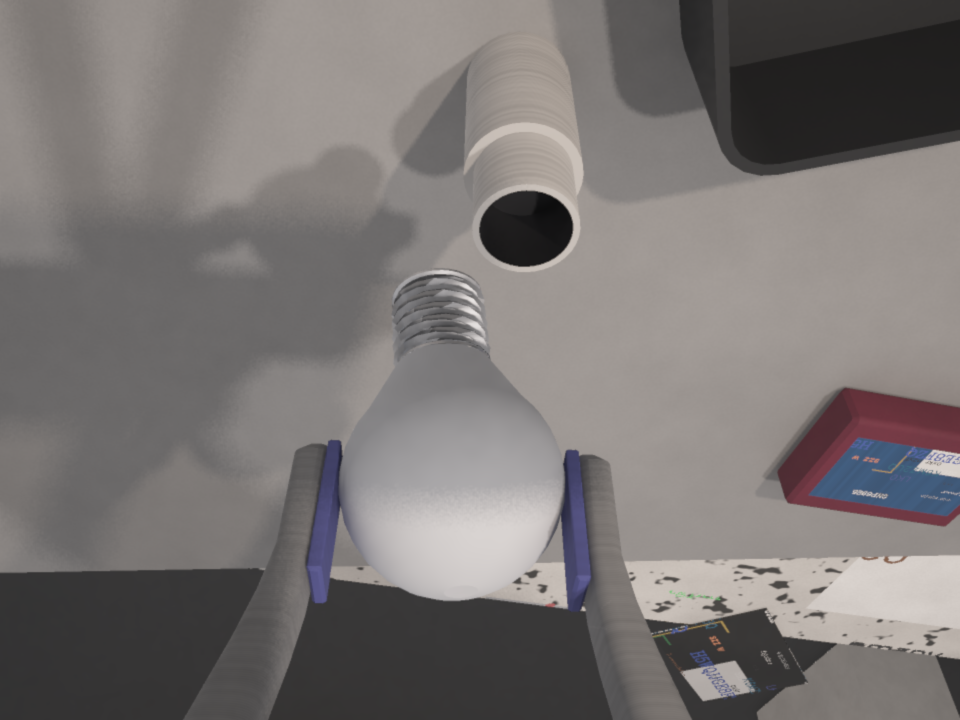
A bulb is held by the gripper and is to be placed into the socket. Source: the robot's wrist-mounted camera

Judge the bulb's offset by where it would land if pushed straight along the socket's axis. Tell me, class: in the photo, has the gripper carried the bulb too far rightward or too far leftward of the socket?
It has carried it too far leftward.
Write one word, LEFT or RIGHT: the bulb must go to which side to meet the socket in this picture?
RIGHT
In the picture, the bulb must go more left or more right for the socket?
More right
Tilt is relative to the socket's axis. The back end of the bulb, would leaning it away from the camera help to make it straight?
No
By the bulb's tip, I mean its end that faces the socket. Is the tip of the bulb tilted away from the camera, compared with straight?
No
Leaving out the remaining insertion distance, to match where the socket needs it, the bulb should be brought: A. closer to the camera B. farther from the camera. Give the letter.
A
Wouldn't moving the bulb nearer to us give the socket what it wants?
Yes
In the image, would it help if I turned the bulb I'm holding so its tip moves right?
Yes
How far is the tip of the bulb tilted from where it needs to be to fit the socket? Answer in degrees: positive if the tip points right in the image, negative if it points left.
-6°
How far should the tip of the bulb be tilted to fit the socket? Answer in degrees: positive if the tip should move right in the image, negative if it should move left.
+6°
